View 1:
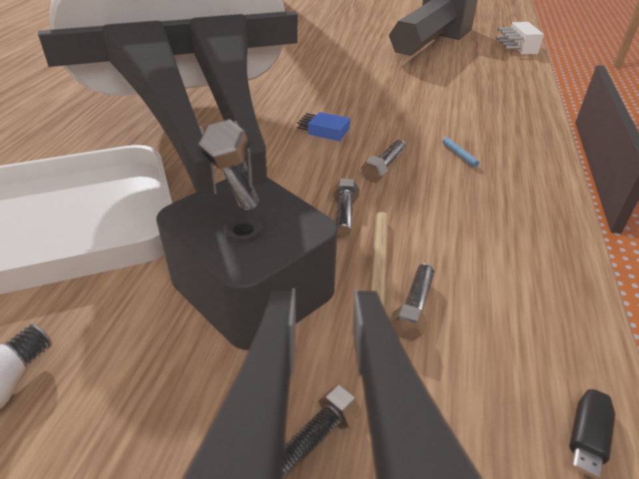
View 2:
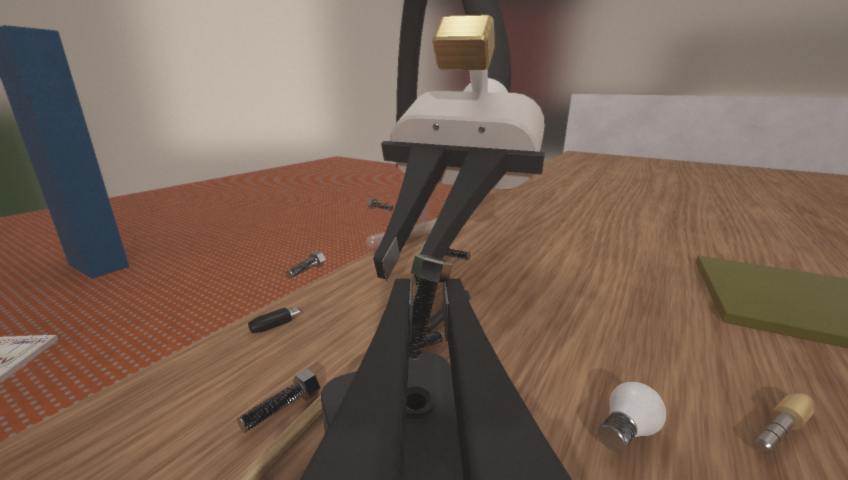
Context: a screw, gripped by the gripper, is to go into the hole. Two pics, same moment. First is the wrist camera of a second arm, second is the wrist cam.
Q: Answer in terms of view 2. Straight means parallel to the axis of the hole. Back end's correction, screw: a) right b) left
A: b
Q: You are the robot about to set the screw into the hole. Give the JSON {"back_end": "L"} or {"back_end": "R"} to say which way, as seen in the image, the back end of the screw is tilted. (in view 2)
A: {"back_end": "R"}
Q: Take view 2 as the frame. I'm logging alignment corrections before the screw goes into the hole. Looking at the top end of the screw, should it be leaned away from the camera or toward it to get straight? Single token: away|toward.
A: toward
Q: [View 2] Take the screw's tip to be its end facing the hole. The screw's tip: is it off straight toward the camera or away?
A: Toward, by 18°.
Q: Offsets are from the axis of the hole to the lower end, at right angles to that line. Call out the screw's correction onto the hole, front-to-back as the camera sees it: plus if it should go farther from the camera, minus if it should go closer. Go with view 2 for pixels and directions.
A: -5.1 mm
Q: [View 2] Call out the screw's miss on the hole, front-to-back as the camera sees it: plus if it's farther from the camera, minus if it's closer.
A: +5.1 mm
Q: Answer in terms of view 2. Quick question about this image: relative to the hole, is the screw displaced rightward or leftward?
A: It's displaced leftward.
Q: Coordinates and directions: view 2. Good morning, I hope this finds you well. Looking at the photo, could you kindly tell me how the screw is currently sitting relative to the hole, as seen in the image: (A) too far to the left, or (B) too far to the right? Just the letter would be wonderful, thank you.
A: A
